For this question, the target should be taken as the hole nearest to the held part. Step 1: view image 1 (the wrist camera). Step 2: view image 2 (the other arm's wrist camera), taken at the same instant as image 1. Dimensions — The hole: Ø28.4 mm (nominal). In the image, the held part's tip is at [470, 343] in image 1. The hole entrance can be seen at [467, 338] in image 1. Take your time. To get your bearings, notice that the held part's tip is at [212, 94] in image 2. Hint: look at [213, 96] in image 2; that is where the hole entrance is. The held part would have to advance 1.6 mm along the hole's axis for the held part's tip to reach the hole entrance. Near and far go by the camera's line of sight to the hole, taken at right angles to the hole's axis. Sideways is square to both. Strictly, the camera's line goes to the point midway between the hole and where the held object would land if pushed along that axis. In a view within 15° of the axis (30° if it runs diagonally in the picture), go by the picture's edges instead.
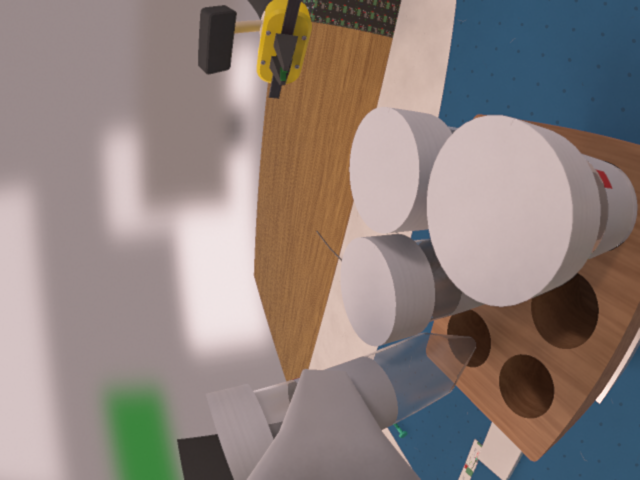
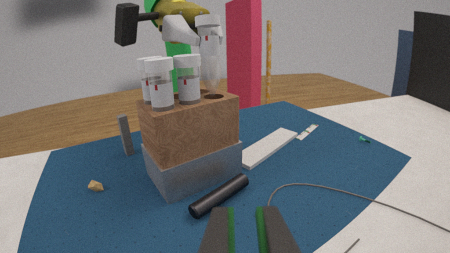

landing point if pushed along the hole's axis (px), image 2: [212, 95]
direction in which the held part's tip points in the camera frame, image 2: [0.06, 0.95, 0.32]
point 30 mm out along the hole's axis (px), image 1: [417, 357]
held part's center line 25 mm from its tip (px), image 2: [211, 76]
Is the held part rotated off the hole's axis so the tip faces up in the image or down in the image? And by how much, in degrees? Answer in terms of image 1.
5° up
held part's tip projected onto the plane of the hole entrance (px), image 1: [472, 343]
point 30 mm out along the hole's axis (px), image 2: [212, 74]
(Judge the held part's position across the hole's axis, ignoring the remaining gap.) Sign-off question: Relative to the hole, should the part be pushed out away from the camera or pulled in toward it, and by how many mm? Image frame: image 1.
Out away from the camera, 2.0 mm
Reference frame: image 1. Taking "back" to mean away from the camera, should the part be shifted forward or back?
back
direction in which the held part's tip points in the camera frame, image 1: [0.89, -0.14, 0.43]
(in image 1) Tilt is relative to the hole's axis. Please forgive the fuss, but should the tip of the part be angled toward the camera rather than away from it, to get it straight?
Yes
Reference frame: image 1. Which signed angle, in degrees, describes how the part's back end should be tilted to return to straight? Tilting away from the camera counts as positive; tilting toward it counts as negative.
+2°
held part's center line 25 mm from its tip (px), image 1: [431, 364]
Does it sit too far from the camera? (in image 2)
Yes.
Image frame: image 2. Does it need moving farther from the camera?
No.
